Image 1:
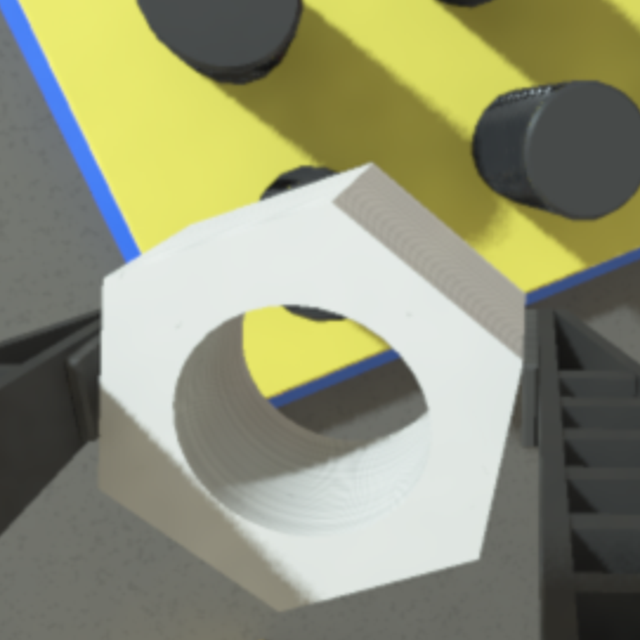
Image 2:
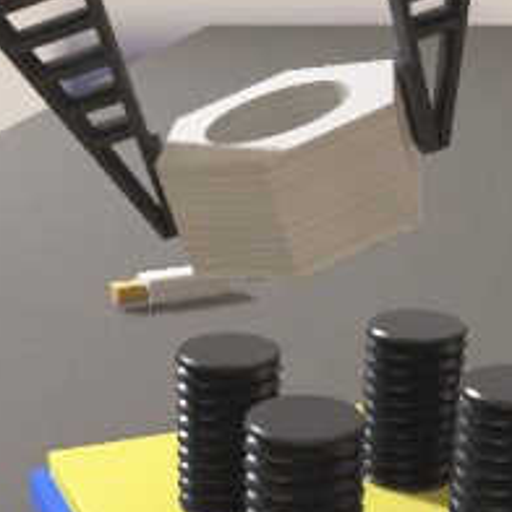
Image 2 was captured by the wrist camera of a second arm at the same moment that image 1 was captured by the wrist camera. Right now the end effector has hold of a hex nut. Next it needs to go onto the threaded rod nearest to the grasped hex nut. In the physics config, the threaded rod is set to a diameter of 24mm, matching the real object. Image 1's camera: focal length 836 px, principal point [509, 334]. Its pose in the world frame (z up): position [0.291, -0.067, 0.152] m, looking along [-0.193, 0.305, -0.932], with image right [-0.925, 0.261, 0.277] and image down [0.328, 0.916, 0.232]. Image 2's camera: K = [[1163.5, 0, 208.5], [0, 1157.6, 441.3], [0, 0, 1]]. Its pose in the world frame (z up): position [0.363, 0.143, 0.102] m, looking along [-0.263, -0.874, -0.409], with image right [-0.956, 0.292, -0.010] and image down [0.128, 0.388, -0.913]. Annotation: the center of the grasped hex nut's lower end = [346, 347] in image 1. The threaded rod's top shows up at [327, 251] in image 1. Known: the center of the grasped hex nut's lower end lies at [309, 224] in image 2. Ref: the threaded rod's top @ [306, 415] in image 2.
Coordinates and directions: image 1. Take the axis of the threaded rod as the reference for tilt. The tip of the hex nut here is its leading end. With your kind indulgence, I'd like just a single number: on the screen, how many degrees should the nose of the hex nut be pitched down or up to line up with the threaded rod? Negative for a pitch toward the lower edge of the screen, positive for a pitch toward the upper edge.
-7°
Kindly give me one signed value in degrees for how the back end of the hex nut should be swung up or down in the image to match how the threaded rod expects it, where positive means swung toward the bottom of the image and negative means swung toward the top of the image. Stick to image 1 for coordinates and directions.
-7°
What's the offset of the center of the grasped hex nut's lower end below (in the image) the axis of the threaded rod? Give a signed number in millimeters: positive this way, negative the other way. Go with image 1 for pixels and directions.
6.0
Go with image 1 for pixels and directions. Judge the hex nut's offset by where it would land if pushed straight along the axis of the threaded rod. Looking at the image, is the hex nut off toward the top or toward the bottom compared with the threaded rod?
It's off toward the bottom of the image.
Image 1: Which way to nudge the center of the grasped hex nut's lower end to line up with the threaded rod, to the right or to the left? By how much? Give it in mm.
right, 0.9 mm
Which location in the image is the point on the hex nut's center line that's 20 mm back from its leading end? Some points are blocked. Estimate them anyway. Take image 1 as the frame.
[303, 425]
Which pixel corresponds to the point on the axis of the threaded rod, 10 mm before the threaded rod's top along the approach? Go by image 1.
[332, 260]
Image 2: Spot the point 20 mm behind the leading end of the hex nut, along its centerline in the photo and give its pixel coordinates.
[277, 113]
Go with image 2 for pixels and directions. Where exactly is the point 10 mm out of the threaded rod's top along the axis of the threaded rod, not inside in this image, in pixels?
[307, 366]
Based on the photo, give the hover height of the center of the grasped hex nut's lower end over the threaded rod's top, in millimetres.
38.3 mm
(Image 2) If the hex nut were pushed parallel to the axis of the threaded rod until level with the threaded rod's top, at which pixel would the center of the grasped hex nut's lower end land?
[304, 428]
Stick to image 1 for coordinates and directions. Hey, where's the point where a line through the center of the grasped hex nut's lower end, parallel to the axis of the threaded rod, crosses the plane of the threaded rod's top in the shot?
[324, 288]
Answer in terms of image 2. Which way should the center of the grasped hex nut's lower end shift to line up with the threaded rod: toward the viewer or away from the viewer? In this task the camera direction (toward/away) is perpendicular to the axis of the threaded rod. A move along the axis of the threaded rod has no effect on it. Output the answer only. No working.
away
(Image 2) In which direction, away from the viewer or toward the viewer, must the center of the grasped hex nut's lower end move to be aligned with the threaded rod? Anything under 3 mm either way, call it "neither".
away
